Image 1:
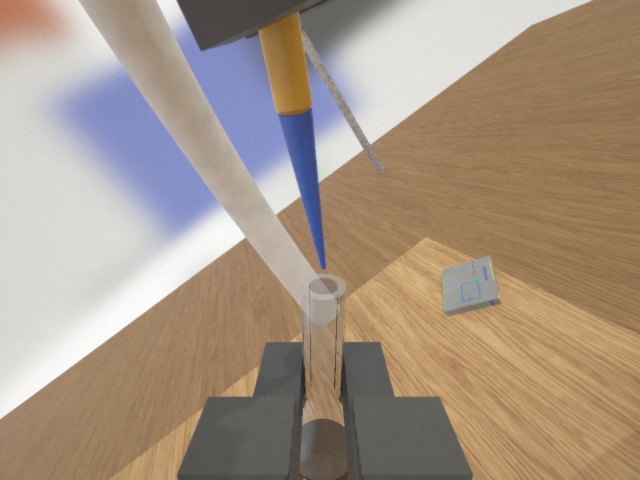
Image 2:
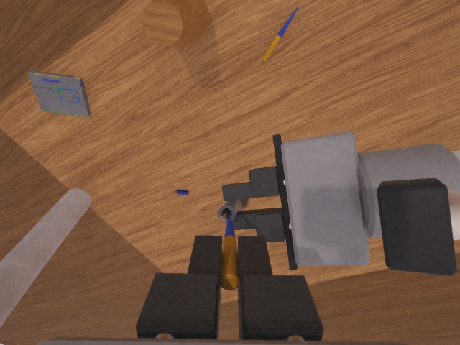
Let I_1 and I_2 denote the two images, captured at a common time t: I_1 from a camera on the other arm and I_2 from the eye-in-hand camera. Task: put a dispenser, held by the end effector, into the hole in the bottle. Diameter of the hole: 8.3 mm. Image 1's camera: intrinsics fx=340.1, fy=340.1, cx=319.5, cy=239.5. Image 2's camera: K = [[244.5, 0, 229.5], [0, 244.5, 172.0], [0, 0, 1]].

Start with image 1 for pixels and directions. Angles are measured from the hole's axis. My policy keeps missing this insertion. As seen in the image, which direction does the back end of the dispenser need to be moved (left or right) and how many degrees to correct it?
Right, 8 degrees

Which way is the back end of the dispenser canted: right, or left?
It's canted left.

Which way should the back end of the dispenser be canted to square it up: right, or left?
It should be canted right.

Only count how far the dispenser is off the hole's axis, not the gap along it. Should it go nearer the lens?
No

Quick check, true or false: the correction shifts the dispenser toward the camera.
False

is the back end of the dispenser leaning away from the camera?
no
